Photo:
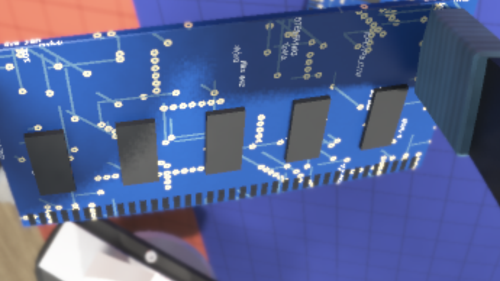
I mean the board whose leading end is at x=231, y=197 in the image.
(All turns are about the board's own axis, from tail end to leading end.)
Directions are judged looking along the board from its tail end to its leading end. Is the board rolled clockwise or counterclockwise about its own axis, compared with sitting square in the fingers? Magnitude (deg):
Counterclockwise, 10.2°
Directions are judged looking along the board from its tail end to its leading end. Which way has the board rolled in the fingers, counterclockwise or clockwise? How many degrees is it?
Counterclockwise, 10.2°
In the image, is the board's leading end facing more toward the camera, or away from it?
Away
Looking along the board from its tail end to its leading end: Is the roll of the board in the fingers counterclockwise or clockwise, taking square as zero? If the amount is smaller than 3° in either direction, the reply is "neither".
Counterclockwise
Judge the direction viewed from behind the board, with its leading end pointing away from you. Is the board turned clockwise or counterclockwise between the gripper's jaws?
Counterclockwise
